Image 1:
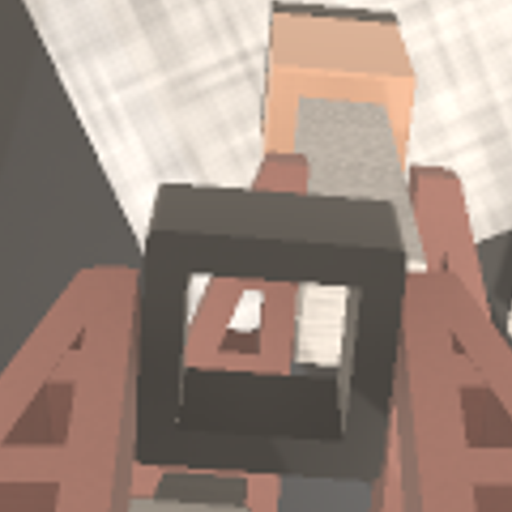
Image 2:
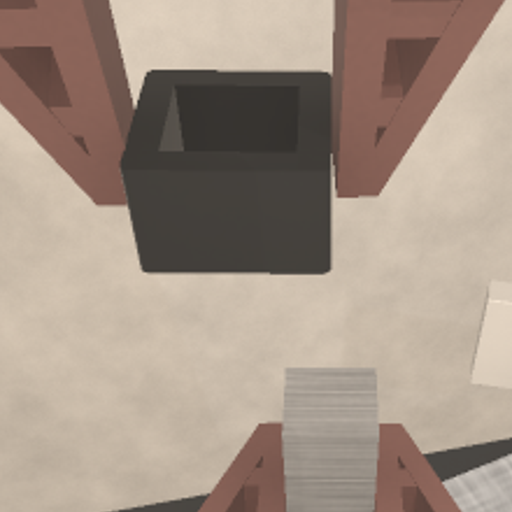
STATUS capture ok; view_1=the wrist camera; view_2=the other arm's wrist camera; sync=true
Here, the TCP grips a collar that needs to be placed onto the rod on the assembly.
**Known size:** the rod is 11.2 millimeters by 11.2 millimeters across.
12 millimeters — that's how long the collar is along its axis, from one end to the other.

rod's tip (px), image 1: (360, 313)
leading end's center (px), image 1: (267, 302)
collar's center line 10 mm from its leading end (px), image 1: (267, 351)
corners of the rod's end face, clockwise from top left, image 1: (308, 253), (426, 264), (411, 371), (296, 362)
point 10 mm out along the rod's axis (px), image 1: (366, 356)
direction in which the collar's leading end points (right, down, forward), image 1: [-0.02, -0.40, 0.92]
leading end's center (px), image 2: (242, 220)
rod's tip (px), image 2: (330, 400)
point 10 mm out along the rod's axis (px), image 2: (330, 336)
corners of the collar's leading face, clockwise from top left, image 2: (163, 170), (330, 172), (331, 276), (139, 275)
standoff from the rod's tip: 19.3 mm
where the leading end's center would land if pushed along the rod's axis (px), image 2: (254, 353)
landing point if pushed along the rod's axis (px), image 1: (268, 224)

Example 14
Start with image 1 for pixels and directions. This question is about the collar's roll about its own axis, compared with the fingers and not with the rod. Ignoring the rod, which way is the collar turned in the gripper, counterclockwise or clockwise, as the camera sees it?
It's turned clockwise in the gripper.

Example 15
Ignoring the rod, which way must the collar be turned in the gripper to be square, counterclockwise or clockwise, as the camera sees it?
It must be turned counterclockwise in the gripper.

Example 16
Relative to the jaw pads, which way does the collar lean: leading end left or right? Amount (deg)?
0°

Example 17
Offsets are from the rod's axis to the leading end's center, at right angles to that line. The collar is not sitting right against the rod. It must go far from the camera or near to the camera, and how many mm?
Far from the camera, by 9.6 mm.

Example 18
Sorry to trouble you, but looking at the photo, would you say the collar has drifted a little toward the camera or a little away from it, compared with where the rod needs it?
toward

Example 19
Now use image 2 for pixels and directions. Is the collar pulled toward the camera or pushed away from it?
pushed

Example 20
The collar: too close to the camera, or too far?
Too far
